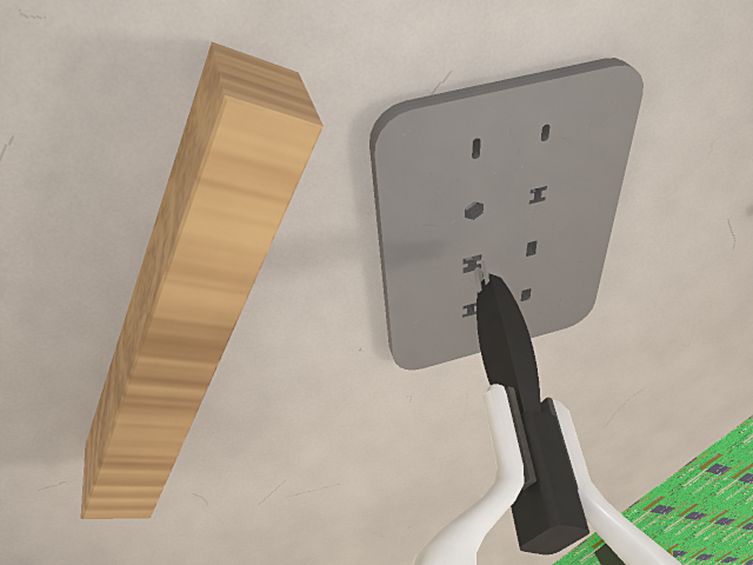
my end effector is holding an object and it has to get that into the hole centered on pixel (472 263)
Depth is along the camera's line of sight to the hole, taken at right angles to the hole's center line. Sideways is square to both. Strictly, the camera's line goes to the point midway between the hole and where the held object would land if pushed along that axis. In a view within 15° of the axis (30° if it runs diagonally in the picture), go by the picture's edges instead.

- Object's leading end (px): (486, 267)
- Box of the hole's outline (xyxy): [462, 254, 481, 273]
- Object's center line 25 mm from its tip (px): (505, 343)
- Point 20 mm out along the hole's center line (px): (502, 313)
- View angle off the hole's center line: 47°
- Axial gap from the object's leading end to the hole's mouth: 9 mm
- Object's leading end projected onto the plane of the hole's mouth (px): (471, 245)

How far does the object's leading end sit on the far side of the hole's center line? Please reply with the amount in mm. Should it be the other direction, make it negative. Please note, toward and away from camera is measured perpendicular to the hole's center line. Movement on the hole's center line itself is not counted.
-6

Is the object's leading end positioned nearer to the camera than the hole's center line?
Yes

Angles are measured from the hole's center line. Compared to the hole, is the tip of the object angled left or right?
Right.

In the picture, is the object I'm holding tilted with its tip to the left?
No

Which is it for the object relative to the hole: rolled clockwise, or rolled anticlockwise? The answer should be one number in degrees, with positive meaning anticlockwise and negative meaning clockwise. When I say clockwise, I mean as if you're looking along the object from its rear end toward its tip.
-31

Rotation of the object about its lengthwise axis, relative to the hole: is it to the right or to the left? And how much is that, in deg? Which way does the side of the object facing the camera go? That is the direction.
Right, 31°
